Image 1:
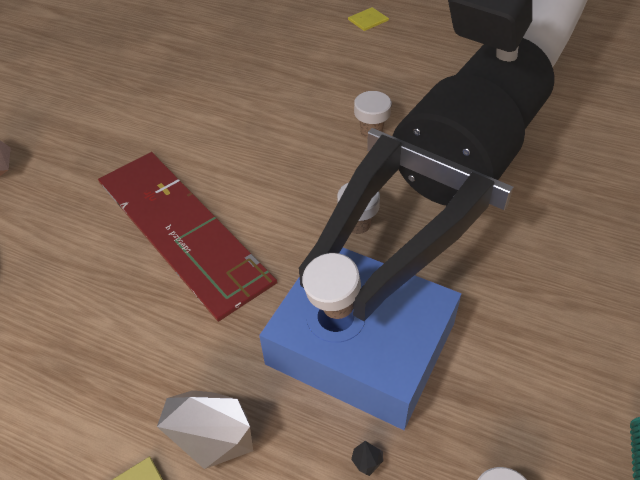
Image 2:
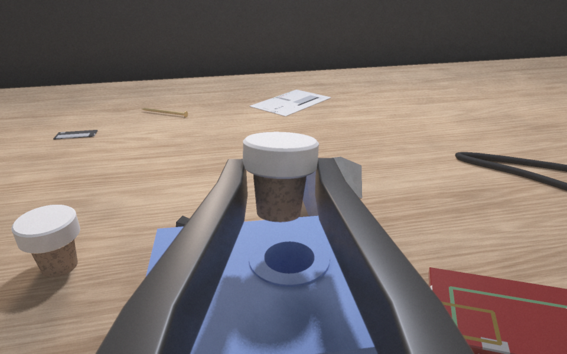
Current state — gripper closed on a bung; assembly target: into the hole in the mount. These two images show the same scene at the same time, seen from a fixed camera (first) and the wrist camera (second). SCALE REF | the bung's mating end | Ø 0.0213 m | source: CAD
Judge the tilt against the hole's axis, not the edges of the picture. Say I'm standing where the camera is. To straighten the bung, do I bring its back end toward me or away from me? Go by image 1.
Away
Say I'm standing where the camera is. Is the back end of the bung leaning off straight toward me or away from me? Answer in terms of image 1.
Toward
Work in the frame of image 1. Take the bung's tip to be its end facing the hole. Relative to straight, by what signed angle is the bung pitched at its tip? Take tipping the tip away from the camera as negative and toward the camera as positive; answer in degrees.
-6.4°
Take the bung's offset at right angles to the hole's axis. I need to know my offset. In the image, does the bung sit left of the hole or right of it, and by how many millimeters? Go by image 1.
Right of it, 2 mm
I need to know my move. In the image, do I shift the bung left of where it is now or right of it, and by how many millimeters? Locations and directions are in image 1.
Left of it, 2 mm
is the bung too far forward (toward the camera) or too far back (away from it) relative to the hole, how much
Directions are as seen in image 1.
too far forward, 5 mm
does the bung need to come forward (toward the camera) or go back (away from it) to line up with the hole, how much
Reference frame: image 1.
back, 5 mm
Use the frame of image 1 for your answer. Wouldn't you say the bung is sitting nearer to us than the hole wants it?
Yes
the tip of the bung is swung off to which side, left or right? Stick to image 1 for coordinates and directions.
right
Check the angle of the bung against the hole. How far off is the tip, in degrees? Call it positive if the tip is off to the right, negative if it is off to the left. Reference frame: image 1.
+7.5°
